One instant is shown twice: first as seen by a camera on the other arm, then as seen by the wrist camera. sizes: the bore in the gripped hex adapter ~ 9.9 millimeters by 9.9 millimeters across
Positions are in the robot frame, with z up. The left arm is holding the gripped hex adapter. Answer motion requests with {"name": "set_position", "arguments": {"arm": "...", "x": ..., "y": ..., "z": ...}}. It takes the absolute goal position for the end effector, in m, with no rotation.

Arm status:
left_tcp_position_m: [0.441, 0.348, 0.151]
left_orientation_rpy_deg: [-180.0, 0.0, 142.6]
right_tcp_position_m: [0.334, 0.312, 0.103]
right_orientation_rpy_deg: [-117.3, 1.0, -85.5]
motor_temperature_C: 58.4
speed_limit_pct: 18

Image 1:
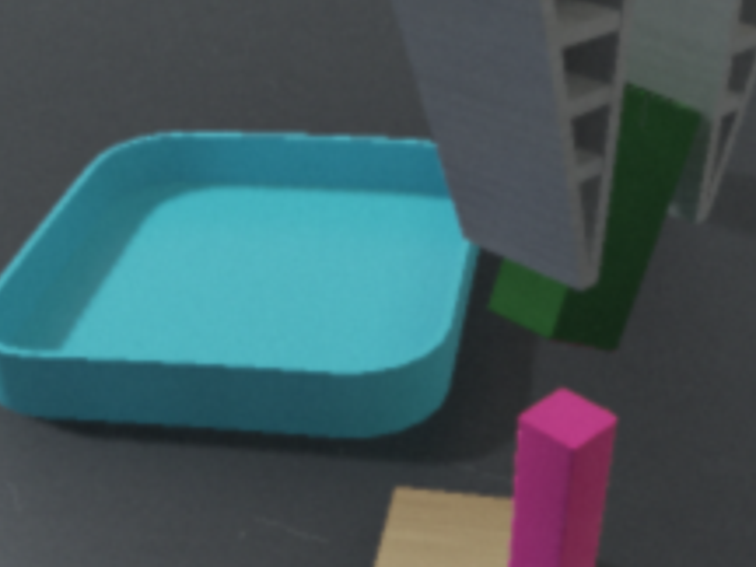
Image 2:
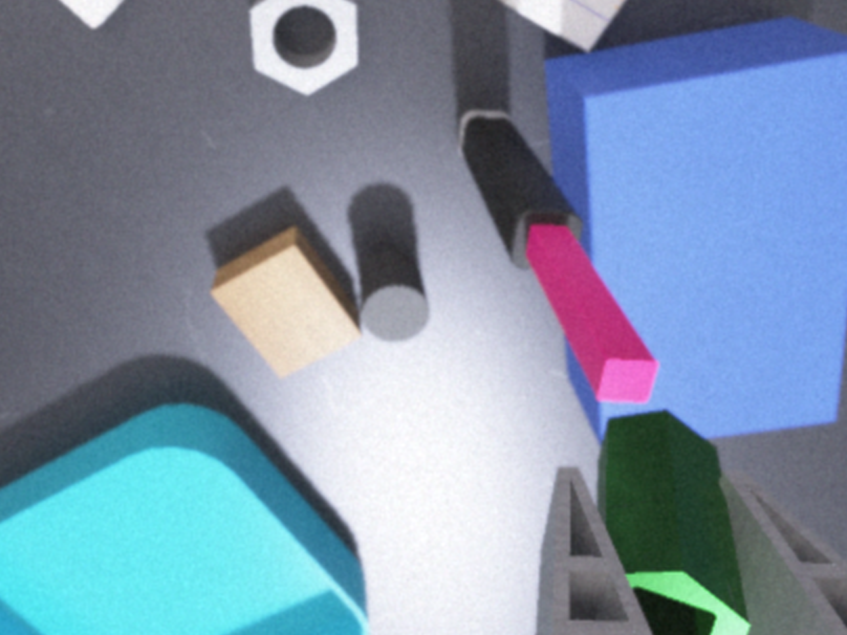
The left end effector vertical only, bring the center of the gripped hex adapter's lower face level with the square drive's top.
{"name": "set_position", "arguments": {"arm": "left", "x": 0.441, "y": 0.348, "z": 0.138}}
